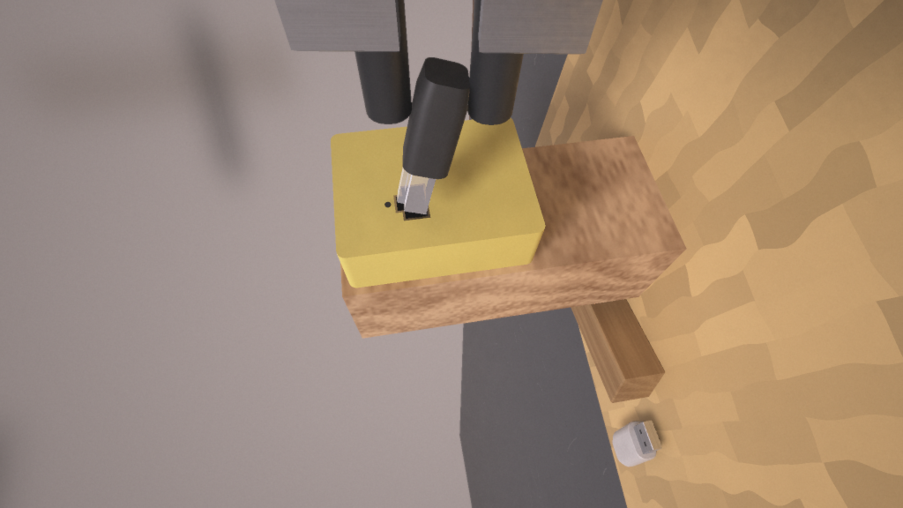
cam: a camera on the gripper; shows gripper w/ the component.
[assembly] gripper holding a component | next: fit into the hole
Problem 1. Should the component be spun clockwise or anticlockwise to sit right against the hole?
anticlockwise
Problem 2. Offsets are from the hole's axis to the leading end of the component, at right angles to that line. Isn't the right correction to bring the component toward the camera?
No
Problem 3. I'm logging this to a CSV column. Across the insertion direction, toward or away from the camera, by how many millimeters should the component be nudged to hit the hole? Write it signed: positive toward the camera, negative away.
-4
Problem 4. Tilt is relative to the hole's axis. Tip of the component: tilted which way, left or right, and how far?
14° to the left
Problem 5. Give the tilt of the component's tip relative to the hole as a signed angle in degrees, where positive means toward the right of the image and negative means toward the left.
-14°
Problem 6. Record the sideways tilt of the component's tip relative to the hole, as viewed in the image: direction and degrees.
Left, 14°
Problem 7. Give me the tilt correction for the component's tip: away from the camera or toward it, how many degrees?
Away from the camera, 13°
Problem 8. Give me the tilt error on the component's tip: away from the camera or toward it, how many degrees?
Toward the camera, 13°
